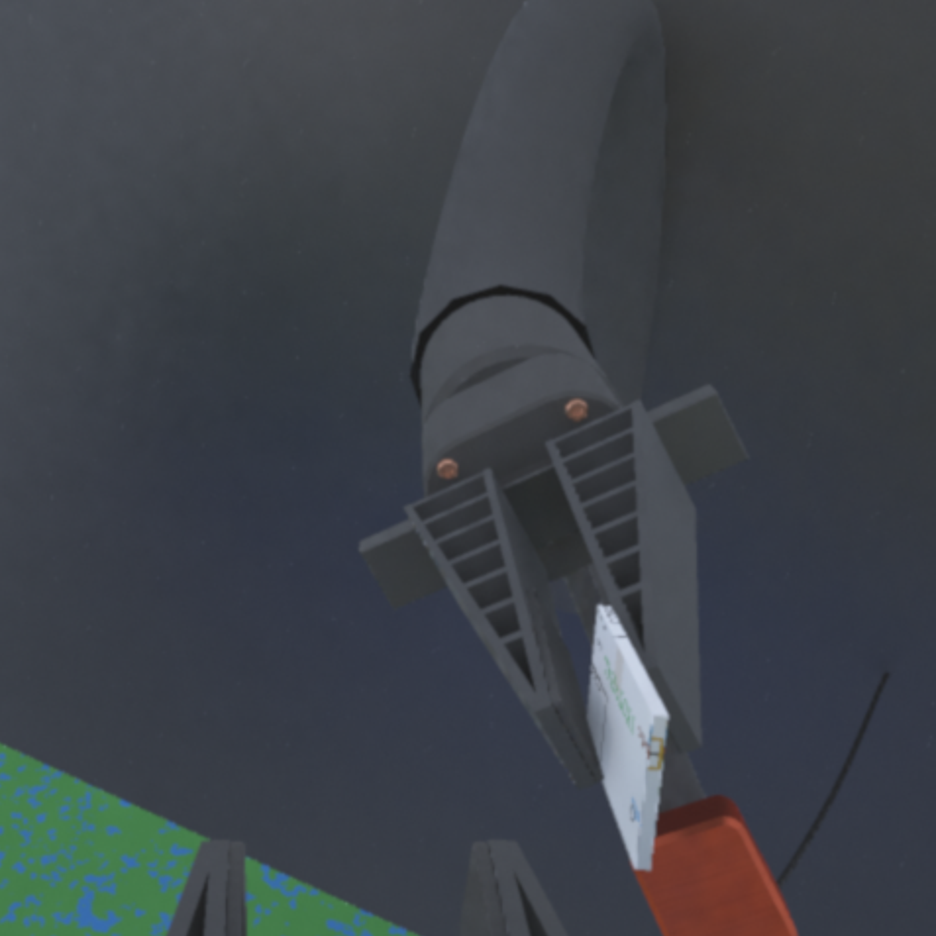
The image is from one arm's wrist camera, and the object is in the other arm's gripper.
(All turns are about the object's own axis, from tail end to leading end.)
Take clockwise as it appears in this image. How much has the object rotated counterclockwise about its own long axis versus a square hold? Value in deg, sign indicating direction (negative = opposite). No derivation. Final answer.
-31

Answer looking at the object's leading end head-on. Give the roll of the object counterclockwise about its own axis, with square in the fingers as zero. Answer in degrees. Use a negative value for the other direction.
-31

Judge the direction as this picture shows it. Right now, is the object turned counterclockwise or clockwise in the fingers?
Clockwise
